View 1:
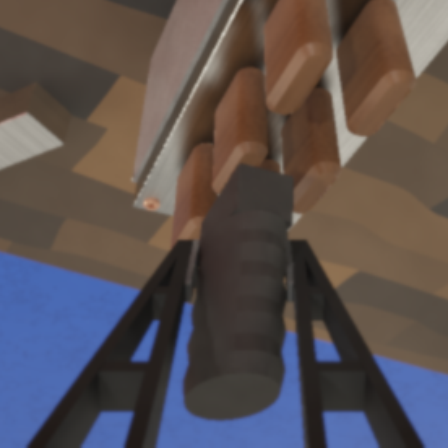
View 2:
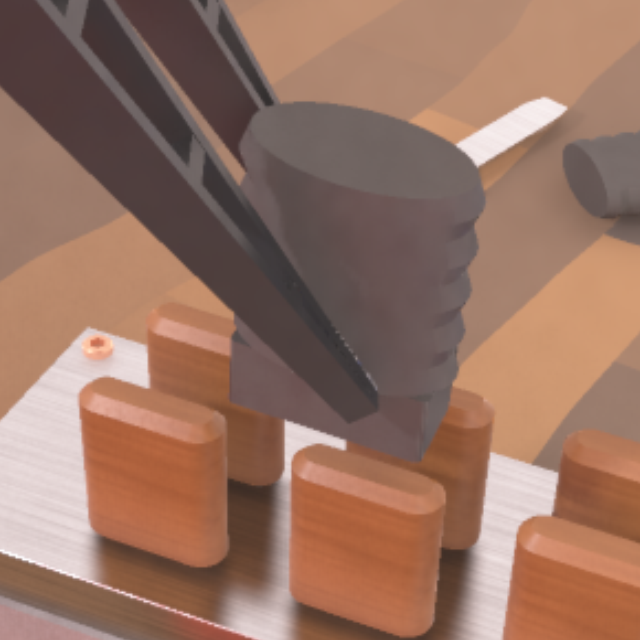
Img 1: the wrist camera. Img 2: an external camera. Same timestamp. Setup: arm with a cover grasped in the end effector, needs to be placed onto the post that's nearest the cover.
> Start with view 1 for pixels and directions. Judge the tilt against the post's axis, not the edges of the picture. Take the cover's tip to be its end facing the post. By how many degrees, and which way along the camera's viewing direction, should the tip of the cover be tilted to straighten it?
2° away from the camera
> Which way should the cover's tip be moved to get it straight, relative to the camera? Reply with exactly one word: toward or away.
away
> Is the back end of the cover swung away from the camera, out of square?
Yes
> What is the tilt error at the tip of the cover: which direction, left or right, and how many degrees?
Right, 4°
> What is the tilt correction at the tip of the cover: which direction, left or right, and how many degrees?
Left, 4°
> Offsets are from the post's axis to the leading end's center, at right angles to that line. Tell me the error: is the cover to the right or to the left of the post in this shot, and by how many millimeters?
To the right, 1.7 millimeters
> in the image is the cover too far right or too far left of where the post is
too far right
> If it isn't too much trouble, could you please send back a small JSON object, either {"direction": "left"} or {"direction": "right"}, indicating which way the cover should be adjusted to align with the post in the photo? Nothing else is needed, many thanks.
{"direction": "left"}
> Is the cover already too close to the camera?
Yes
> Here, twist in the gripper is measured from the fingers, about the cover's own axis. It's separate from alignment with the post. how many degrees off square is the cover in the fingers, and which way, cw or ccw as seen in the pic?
21° cw
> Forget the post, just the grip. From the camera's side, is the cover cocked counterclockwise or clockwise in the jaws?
clockwise
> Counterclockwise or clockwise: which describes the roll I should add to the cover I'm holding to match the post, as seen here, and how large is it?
Clockwise, 2°.
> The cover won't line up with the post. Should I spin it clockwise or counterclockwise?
Spin it 2° clockwise.
